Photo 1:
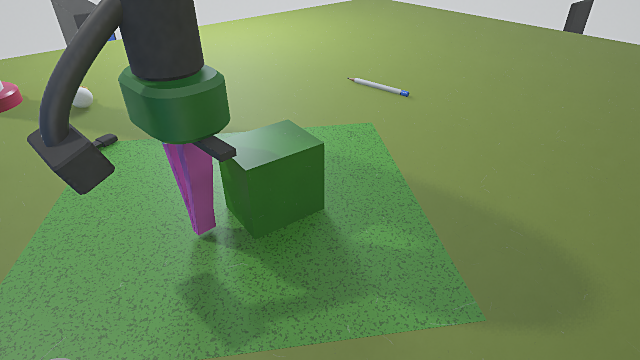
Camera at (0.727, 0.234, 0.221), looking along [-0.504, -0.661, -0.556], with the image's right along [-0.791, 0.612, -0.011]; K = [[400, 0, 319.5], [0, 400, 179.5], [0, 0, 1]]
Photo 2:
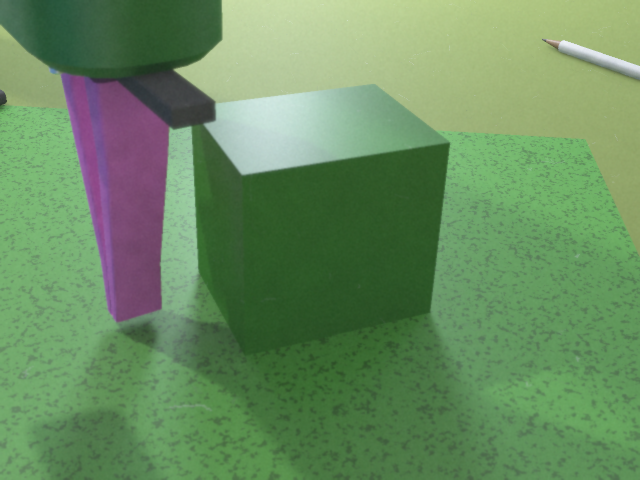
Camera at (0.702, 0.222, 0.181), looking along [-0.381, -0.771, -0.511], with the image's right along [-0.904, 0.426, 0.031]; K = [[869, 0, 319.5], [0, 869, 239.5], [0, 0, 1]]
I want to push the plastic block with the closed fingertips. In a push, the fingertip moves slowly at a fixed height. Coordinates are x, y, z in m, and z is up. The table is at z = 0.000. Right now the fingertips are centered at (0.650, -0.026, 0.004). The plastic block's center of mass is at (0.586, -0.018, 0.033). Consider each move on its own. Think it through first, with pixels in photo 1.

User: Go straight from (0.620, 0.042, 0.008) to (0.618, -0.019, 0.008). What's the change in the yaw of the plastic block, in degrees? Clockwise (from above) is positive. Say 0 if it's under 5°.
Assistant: Center of mass: (272, 176)
Path: (279, 254) to (242, 213)
Looking along the push, its line passes 0.032 m left of the center of mass.
Pushing on the left turns it clockwise.
Answer: 43

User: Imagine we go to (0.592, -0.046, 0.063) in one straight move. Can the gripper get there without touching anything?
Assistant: Path of the gripper's tip: (204, 228) to (246, 135)
Height above the table: 0.004 m to 0.063 m
After 0.028 m, a finger hits the plastic block at (227, 153).
Answer: No.
